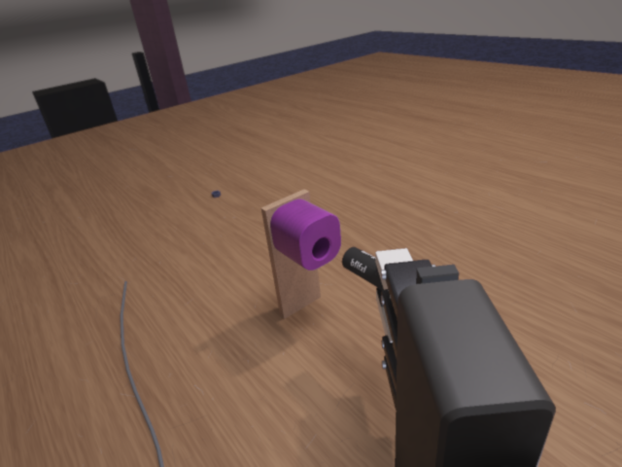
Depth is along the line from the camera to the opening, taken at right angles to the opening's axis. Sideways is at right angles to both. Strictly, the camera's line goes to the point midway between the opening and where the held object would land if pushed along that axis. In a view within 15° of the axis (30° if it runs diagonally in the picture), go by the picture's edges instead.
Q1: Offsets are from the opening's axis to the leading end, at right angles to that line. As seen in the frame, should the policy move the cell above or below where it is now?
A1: Below
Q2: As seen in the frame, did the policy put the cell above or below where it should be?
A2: Above
